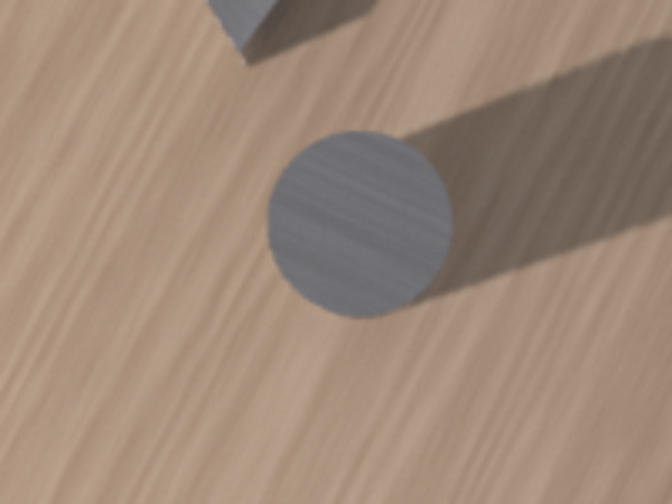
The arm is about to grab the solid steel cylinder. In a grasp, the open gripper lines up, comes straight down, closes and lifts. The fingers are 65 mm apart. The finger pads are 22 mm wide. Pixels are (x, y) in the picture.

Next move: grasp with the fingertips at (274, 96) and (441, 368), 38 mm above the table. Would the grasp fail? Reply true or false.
false
